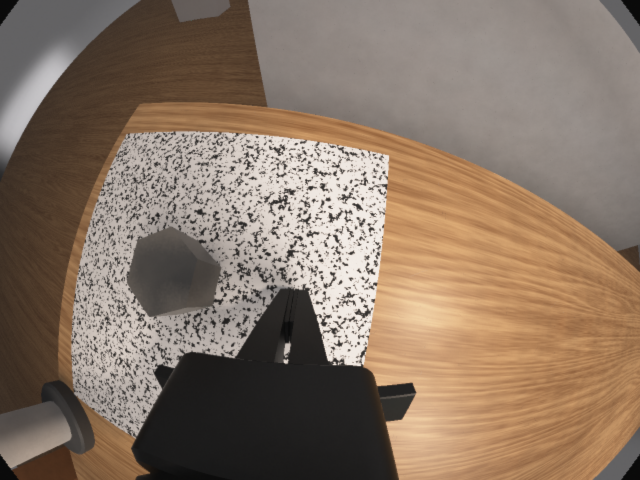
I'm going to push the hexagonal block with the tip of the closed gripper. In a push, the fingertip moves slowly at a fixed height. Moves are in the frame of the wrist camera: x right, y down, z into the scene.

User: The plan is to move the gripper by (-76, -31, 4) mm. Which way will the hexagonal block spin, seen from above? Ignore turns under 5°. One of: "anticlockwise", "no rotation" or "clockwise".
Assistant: anticlockwise
